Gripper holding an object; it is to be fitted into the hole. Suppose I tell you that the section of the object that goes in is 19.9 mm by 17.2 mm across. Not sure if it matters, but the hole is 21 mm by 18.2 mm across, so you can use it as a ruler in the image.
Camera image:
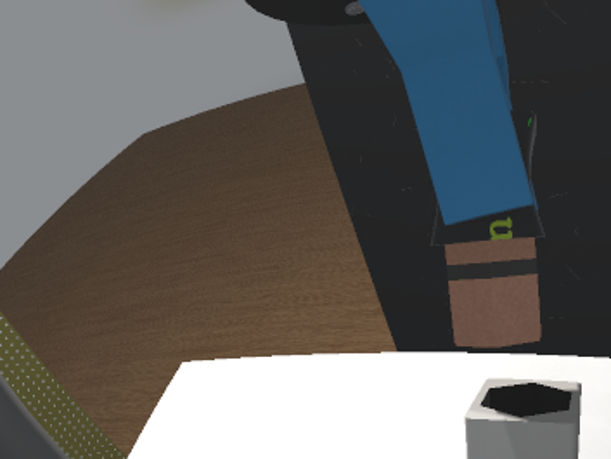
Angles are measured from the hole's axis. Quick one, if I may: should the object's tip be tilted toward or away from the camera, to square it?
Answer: Away

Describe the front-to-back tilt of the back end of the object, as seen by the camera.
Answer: Leaning away from the camera

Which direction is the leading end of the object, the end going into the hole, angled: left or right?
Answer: right

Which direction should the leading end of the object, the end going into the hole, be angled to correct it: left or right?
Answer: left

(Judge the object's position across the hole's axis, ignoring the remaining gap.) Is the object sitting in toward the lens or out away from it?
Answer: out

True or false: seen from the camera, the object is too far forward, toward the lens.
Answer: False

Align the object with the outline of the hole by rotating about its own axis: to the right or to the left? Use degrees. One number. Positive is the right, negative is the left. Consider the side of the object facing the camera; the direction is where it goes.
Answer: -7

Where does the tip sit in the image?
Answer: (499, 339)

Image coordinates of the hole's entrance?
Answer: (527, 398)

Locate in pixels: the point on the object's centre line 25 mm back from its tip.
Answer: (489, 219)

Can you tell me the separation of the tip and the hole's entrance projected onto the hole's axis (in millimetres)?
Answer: 12.2 mm

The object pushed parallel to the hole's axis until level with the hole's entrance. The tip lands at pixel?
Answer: (500, 394)

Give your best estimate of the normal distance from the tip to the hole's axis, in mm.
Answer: 6.2 mm
